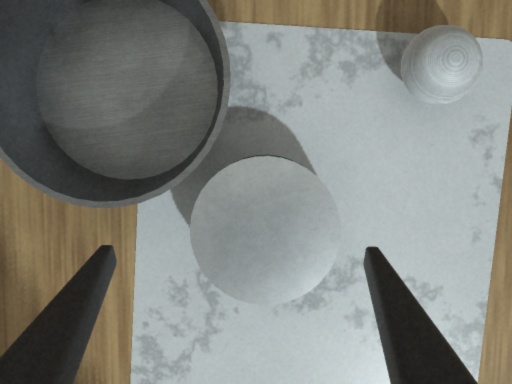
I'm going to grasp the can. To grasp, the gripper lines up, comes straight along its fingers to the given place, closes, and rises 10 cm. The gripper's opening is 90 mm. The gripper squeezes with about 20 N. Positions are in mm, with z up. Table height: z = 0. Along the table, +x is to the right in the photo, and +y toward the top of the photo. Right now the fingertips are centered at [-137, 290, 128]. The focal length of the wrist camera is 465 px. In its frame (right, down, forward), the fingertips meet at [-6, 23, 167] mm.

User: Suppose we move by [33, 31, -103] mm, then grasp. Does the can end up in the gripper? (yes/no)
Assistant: no

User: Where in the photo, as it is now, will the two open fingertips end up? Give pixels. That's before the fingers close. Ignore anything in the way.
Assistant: [229, 159] and [387, 159]

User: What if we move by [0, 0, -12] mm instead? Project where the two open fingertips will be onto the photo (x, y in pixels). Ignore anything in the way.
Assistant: [124, 246] and [358, 248]

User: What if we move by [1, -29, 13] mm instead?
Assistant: [107, 346] and [373, 349]

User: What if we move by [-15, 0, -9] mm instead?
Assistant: [83, 247] and [318, 249]

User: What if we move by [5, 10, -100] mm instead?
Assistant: [180, 196] and [337, 196]

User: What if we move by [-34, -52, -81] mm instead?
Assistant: [104, 311] and [268, 312]

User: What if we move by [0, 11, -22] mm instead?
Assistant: [131, 215] and [354, 216]

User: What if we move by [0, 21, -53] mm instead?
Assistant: [150, 183] and [342, 183]

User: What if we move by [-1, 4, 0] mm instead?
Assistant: [112, 244] and [362, 245]
